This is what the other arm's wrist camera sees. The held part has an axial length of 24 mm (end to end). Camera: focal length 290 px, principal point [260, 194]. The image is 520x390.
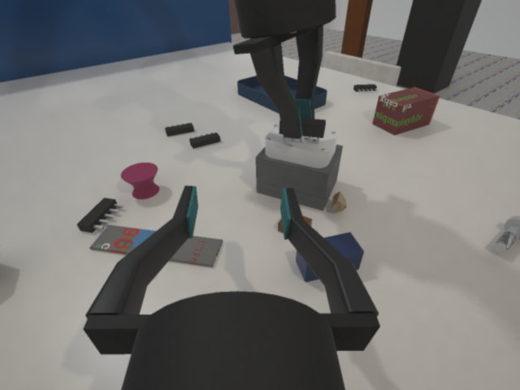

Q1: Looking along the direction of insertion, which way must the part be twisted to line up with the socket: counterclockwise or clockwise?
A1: clockwise
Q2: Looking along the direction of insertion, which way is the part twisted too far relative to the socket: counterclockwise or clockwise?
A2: counterclockwise
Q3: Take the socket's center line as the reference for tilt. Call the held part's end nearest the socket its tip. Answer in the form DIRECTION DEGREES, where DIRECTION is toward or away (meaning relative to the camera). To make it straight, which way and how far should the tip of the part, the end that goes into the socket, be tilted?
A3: toward 13
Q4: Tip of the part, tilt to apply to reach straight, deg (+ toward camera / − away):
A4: 13°
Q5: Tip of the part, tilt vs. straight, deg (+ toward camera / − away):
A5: -13°
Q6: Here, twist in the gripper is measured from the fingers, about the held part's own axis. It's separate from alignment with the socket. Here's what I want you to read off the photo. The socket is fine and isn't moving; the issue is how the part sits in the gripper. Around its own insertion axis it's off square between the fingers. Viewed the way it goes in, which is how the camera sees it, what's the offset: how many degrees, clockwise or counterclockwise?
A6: 26 degrees counterclockwise
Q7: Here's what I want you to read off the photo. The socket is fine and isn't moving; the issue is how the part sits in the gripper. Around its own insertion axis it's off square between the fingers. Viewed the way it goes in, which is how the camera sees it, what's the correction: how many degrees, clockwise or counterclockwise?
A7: 26 degrees clockwise
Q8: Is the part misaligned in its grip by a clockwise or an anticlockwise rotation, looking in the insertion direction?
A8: Anticlockwise
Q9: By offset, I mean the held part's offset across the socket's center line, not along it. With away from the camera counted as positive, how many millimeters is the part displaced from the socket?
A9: -11.1 mm
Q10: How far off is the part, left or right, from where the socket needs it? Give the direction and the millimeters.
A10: 2.3 mm right
